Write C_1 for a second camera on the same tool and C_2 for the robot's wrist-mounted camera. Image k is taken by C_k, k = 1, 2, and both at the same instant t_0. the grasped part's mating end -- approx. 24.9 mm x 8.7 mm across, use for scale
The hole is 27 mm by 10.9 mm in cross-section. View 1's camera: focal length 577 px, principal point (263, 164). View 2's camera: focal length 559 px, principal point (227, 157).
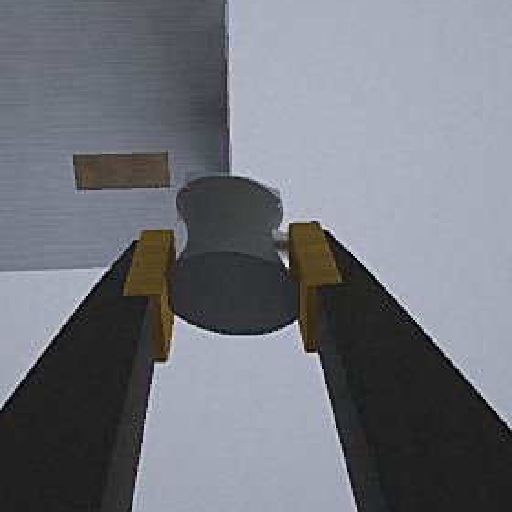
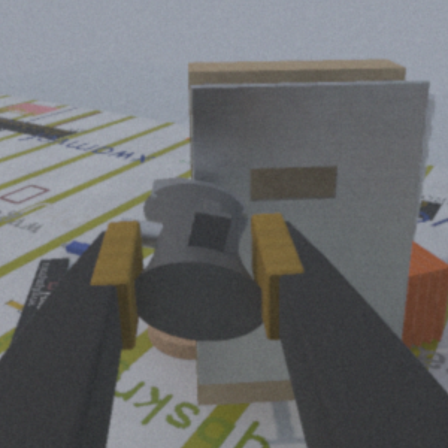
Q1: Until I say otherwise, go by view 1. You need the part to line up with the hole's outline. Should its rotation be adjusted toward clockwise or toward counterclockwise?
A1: It should be adjusted toward counterclockwise.
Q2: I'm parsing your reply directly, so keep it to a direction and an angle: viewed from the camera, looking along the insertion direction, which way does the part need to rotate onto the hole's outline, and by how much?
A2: counterclockwise 13°
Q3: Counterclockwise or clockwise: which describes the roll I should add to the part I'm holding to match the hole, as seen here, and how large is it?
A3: Counterclockwise, 13°.
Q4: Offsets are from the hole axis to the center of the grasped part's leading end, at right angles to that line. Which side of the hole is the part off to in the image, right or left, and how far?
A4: Right, 30 mm
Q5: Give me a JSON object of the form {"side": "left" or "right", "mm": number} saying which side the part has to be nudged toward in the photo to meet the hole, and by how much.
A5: {"side": "left", "mm": 30}
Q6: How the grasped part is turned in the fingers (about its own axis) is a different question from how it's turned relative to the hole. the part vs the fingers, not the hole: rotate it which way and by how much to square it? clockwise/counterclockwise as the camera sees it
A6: counterclockwise, 14°
